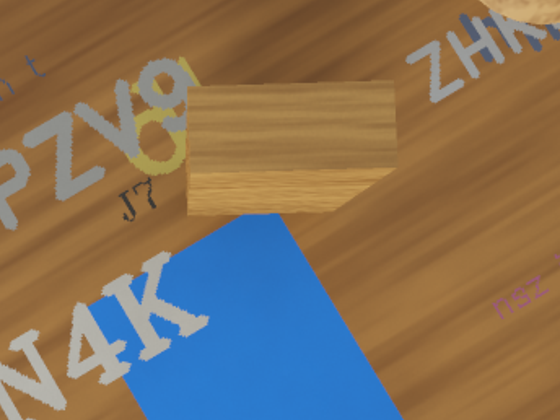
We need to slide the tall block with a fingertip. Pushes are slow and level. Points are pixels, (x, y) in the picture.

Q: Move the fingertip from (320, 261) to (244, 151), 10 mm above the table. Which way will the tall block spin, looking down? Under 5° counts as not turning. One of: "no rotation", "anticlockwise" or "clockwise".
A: anticlockwise
